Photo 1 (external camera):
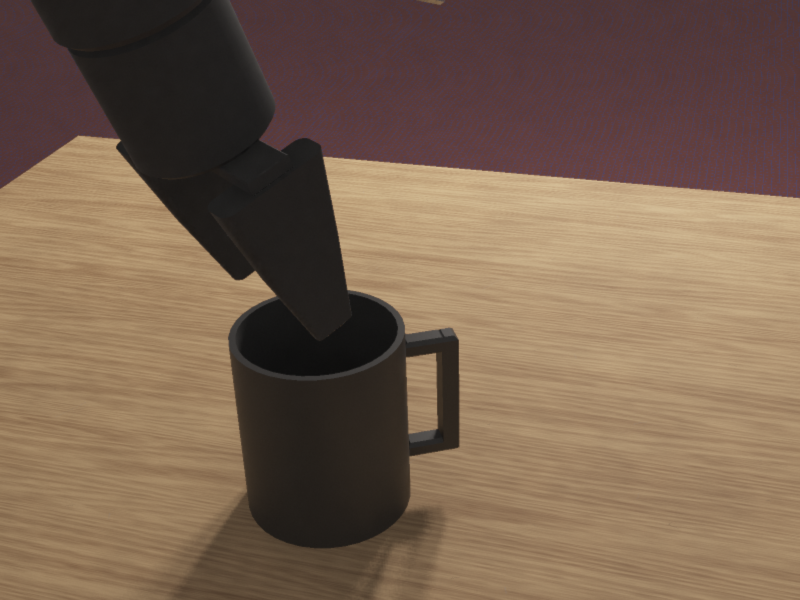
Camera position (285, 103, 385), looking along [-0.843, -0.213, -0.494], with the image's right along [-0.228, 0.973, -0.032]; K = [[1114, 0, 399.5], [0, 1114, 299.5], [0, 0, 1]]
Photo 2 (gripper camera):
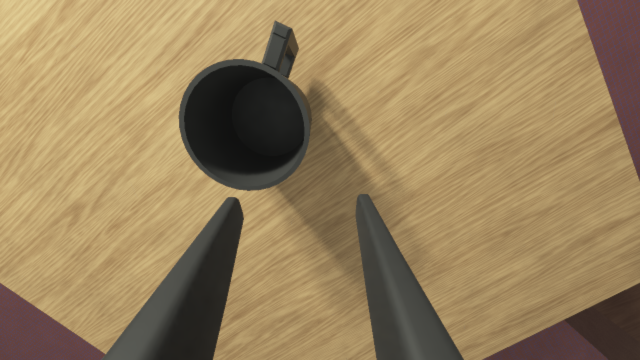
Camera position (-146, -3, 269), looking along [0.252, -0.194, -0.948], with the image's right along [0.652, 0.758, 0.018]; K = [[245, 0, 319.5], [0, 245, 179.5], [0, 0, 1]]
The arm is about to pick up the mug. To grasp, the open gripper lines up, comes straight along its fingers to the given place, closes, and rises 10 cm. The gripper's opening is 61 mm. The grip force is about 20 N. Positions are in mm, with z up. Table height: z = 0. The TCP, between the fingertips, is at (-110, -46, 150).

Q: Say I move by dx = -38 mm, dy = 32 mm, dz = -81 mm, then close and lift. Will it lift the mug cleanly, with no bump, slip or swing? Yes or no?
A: Yes

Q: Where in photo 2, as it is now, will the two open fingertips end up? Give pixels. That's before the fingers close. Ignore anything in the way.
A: (264, 104) and (342, 103)

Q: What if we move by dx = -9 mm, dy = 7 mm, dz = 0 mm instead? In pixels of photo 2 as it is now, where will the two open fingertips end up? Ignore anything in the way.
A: (238, 187) and (356, 184)

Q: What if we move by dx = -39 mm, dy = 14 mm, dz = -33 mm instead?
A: (226, 125) and (326, 123)

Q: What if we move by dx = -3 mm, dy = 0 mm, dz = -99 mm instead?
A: (270, 159) and (337, 158)

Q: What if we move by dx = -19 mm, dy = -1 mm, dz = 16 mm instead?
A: (198, 195) and (333, 192)

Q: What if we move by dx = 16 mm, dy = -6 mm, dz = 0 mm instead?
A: (254, 234) and (365, 231)

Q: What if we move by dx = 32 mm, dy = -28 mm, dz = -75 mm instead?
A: (270, 215) and (339, 213)

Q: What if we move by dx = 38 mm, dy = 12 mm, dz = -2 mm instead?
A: (306, 238) and (413, 236)

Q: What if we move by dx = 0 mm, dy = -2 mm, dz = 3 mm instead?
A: (237, 212) and (354, 209)
